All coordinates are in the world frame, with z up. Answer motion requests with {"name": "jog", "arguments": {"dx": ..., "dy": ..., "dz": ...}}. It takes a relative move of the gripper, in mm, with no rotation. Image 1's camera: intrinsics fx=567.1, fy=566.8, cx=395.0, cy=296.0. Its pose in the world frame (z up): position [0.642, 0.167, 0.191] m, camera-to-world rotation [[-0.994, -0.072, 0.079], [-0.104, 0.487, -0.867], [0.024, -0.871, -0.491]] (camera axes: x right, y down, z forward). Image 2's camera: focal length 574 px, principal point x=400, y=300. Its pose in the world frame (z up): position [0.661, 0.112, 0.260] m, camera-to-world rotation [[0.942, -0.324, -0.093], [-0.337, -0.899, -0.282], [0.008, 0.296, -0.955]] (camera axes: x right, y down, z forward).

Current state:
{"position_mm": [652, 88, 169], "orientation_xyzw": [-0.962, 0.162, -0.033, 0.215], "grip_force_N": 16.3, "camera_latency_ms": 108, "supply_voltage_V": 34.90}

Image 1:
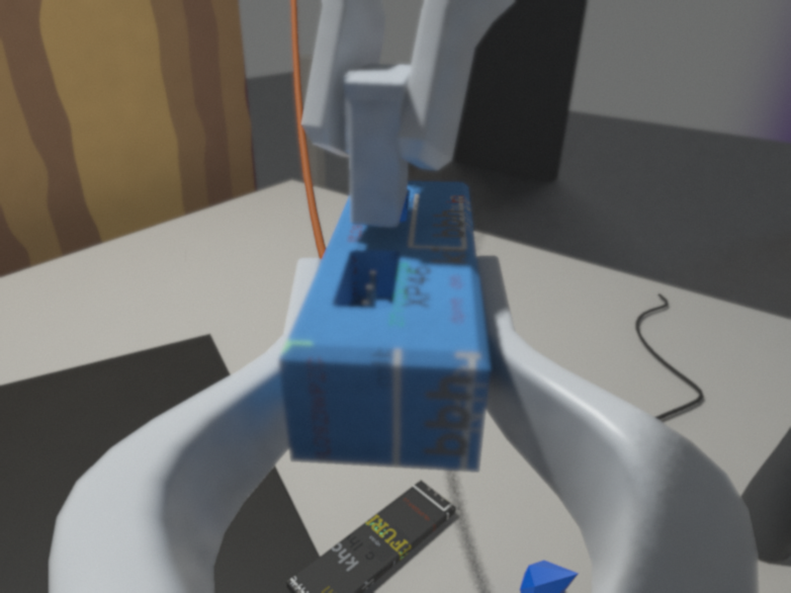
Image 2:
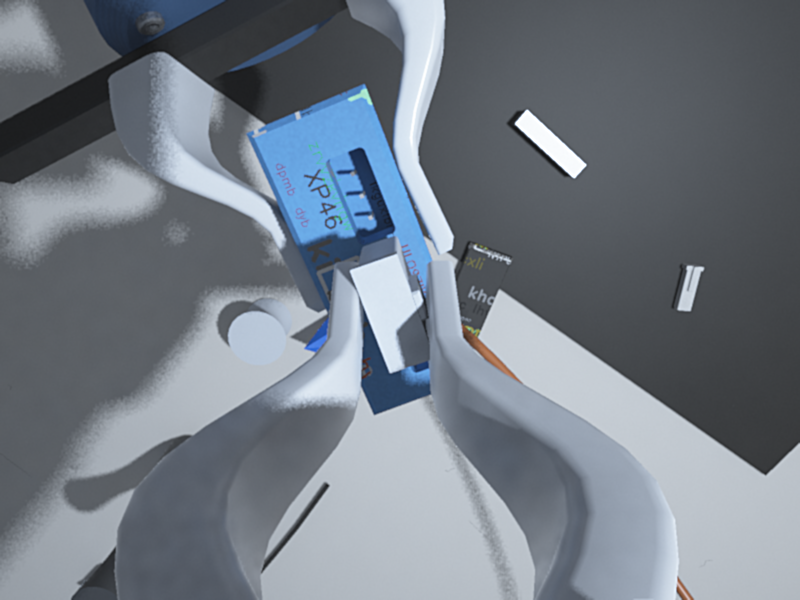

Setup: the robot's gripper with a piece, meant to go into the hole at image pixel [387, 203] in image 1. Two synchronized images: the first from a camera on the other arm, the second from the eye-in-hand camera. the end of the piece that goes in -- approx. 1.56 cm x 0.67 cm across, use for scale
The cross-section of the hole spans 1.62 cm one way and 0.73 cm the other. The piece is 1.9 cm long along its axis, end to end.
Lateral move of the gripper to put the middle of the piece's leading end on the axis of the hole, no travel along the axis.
{"name": "jog", "arguments": {"dx": 0, "dy": -12, "dz": 0}}
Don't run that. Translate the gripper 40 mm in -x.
{"name": "jog", "arguments": {"dx": -40, "dy": 0, "dz": 0}}
